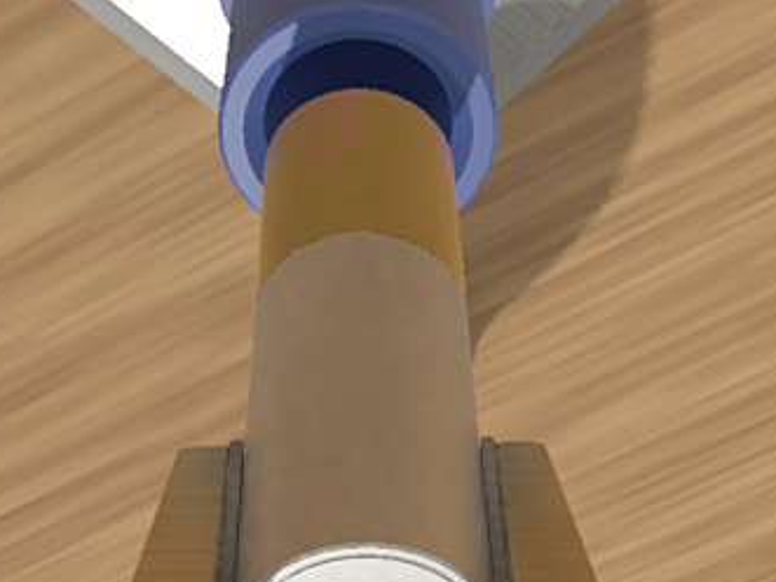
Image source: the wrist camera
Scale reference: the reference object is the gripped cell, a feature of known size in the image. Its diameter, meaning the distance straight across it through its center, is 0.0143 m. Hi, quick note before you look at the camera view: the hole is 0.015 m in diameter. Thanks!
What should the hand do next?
It's lined up and straight, so slide it straight in.
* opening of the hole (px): [358, 134]
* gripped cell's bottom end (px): [359, 170]
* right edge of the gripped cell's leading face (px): [452, 169]
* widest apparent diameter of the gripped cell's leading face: 188 px
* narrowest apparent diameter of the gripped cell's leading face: 162 px
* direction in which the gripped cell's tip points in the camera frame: [-0.03, -0.58, 0.81]

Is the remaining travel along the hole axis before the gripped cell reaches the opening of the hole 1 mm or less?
no
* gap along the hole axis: 5 mm
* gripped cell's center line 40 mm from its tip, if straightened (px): [362, 522]
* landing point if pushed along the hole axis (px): [358, 135]
